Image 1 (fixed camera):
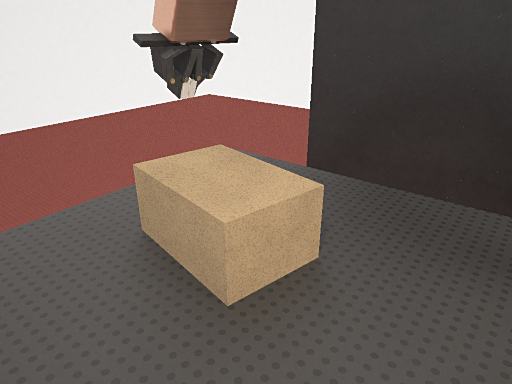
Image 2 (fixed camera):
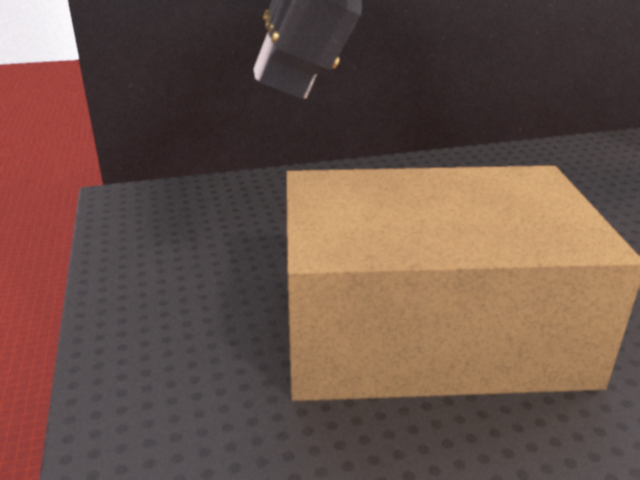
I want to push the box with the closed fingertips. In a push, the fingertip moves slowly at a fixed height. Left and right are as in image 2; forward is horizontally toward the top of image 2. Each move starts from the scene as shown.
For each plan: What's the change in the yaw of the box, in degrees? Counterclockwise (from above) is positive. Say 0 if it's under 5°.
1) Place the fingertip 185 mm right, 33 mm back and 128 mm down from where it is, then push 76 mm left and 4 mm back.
-16
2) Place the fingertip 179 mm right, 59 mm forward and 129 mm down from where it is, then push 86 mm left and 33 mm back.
14
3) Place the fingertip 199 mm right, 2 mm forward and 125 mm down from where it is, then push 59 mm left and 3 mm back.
0
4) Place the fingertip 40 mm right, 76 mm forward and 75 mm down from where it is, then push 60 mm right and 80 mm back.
-21
